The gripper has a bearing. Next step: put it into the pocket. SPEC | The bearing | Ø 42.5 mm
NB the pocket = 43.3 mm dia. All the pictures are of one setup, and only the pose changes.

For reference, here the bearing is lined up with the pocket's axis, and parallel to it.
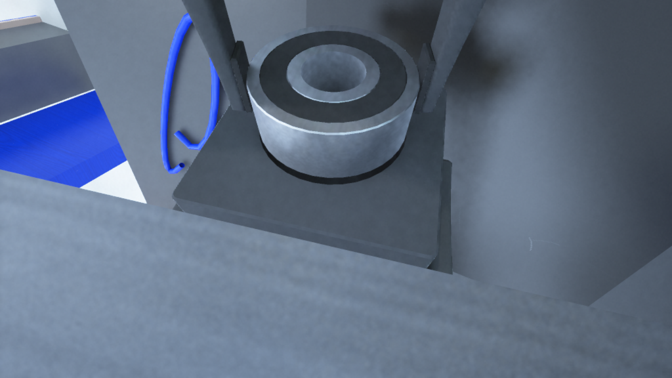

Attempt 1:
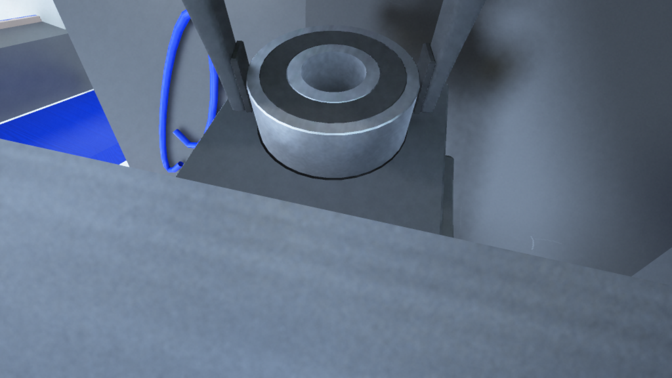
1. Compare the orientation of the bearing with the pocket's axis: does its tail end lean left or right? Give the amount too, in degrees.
0°
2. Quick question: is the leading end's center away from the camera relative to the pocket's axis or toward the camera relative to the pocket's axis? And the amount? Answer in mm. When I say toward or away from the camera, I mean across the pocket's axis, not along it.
away, 0.2 mm
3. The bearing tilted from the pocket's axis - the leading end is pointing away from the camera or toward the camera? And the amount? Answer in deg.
0°

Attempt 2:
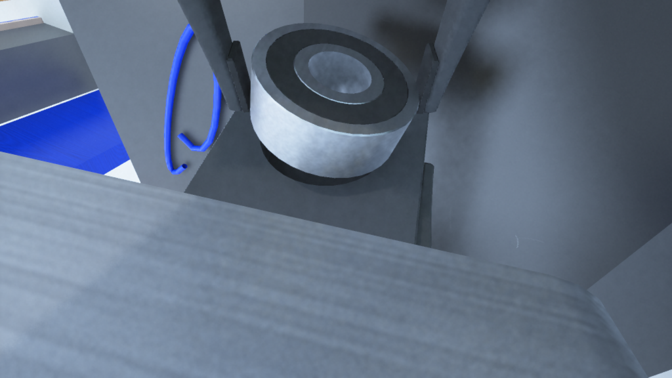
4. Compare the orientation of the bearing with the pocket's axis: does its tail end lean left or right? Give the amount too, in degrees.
right, 14°
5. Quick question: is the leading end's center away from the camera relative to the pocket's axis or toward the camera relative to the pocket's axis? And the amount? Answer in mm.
toward, 5.4 mm
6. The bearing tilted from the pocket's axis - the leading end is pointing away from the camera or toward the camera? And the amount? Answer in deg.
0°

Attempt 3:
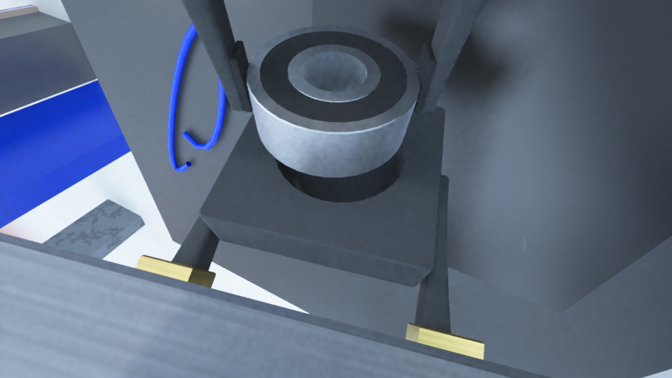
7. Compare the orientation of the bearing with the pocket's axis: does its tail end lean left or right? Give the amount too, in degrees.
right, 2°
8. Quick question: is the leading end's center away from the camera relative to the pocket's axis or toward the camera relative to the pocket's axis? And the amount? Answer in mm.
toward, 0.6 mm
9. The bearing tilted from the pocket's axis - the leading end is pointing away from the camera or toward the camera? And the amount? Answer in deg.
toward, 2°

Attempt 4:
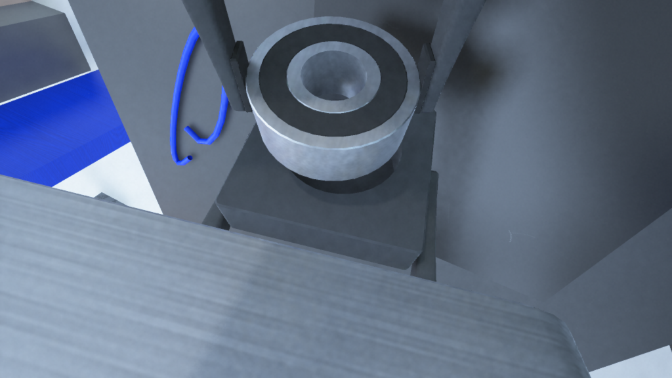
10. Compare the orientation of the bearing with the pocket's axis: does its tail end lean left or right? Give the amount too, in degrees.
0°
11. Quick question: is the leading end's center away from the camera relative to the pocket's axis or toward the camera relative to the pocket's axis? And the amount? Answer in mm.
toward, 6.9 mm
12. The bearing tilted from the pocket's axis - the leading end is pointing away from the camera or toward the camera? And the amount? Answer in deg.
away, 7°

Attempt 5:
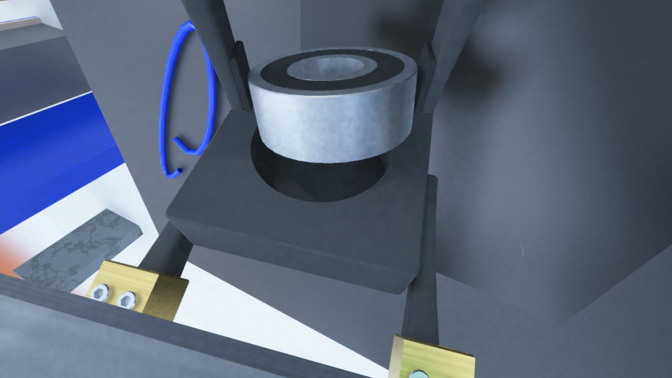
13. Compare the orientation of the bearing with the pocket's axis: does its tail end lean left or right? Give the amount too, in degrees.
left, 3°
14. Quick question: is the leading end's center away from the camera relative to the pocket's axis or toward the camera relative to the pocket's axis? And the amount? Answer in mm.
away, 0.2 mm
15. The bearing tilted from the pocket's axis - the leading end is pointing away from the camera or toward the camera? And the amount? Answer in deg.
toward, 19°

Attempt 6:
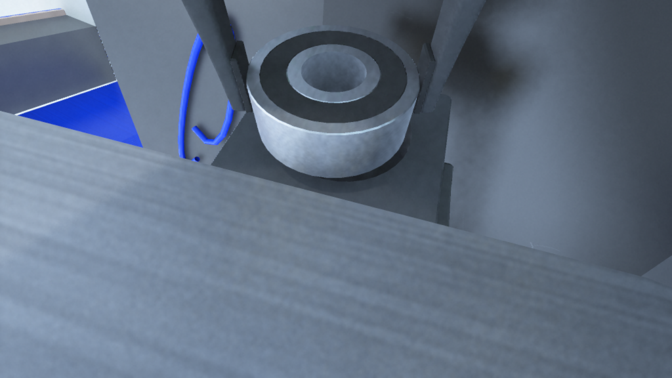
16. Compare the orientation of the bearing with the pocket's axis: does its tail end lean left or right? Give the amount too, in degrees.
right, 1°
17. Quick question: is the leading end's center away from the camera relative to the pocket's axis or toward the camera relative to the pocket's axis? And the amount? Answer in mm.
toward, 5.2 mm
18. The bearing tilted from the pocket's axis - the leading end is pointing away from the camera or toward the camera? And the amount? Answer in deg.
0°

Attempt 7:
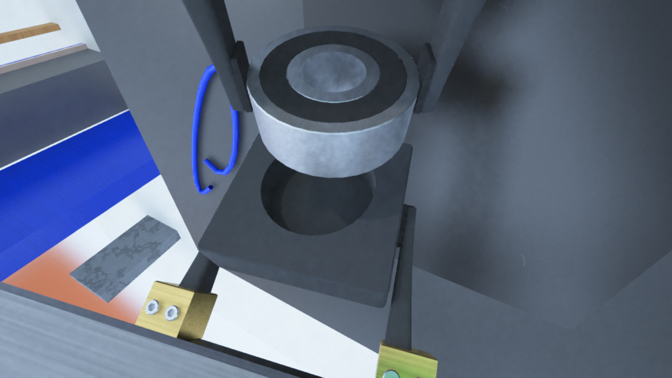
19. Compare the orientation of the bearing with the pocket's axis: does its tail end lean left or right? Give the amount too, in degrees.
right, 5°
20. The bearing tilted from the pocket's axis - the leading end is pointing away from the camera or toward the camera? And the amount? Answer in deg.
away, 1°
